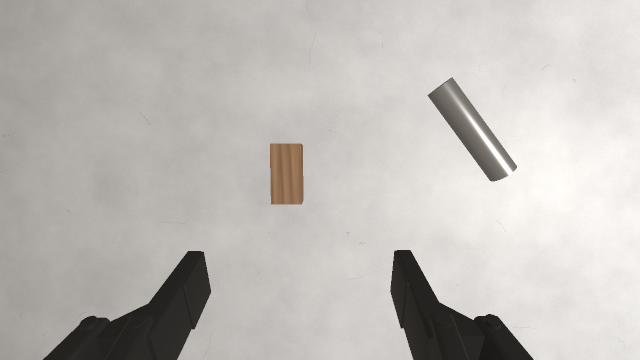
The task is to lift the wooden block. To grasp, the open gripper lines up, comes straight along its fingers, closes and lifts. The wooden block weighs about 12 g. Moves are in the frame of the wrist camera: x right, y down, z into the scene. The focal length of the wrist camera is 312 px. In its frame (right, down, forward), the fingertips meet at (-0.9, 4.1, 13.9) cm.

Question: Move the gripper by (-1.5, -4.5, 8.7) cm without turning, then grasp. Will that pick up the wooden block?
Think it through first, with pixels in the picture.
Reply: Open fingertips: (230, 174) and (343, 174)
Their height above the table: 1.5 cm
Way in: clear.
The fingers overlap it by 1.2 cm from their tips.
Width at the pads: 2.1 cm
Once gripped, the pads press on it head-on.
Weight: about 12 g
Center of mass: (287, 173)
The pads can hold that.
Answer: Yes.

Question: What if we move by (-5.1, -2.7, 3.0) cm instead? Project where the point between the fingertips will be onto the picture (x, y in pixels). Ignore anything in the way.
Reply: (209, 205)

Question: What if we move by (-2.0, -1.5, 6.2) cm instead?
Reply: (275, 219)

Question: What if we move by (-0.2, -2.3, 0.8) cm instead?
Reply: (297, 217)

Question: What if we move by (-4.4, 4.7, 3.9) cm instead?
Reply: (226, 334)

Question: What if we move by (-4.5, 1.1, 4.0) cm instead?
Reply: (226, 270)

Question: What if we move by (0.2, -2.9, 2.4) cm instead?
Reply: (306, 202)

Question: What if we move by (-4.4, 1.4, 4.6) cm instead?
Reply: (231, 273)

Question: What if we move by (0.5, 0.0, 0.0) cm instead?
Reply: (310, 271)
